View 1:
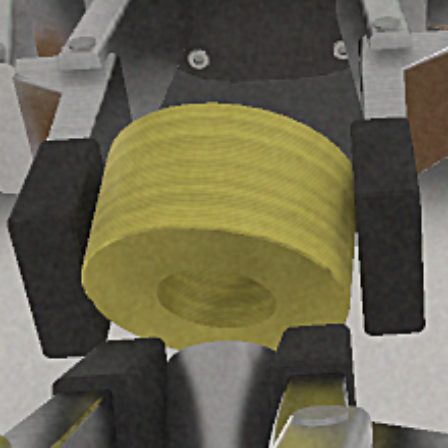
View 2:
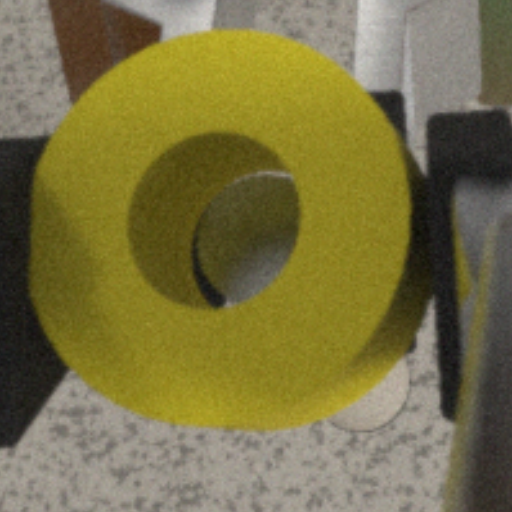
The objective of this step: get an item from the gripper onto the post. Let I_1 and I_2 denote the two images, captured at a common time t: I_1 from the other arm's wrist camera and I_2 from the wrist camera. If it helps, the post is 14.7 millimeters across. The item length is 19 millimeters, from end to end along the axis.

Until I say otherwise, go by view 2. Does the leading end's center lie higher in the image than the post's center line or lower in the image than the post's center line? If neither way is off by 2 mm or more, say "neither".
lower
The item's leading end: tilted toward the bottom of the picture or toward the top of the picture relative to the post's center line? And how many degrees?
up, 2°
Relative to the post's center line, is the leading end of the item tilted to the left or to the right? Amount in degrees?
right, 7°
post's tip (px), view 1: x=226, y=366
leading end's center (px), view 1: x=216, y=299
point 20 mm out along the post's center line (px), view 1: x=226, y=229
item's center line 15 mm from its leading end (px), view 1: x=230, y=206
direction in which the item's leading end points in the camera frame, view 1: [-0.05, 0.85, -0.53]
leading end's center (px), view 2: x=266, y=249
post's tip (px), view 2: x=263, y=239
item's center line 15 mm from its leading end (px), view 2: x=225, y=225
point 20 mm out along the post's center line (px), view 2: x=236, y=199
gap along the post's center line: 11.2 mm
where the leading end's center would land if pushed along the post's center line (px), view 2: x=280, y=268
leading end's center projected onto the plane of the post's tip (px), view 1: x=216, y=377
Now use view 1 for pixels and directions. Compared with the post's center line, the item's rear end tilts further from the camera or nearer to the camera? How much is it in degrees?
further, 1°
